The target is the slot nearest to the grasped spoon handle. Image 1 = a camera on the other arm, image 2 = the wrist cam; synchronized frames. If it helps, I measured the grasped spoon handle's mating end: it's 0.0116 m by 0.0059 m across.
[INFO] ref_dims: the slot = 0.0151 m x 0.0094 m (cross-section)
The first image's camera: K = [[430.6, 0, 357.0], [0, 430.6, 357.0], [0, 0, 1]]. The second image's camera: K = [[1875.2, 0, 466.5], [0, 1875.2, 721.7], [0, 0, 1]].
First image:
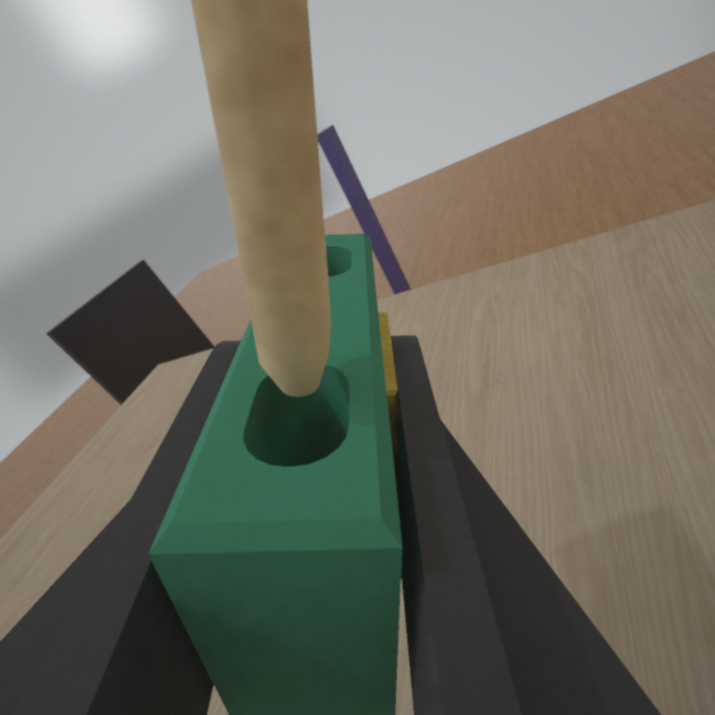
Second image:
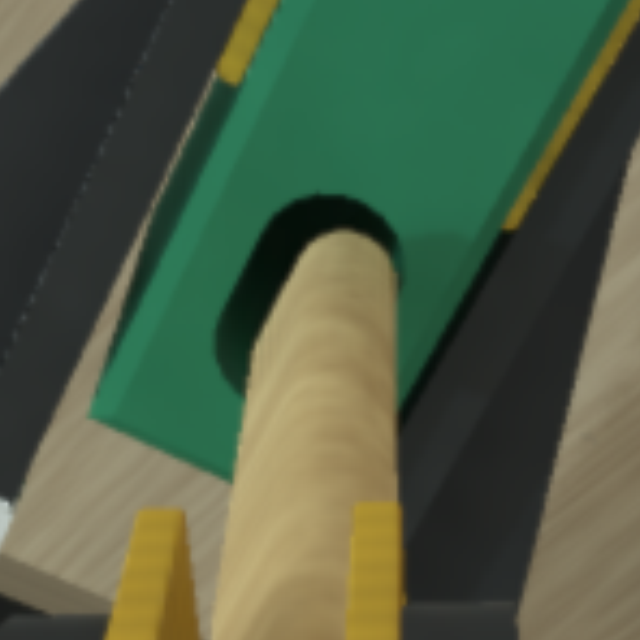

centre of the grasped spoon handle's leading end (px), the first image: (302, 373)
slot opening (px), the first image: (299, 406)
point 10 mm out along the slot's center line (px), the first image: (287, 312)
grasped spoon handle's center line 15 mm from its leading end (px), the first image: (282, 214)
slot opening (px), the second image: (308, 307)
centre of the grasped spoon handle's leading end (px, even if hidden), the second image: (325, 297)
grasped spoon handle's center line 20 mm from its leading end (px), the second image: (314, 437)
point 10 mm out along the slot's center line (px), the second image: (302, 370)
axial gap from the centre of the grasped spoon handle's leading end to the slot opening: 2 mm
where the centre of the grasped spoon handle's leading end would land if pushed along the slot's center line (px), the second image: (326, 283)
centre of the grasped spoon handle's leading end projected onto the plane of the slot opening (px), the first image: (304, 394)

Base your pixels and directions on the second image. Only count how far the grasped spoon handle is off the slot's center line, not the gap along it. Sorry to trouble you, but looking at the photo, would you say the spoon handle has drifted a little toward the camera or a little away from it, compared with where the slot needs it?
toward

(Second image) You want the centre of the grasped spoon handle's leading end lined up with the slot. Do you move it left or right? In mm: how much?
1 mm left
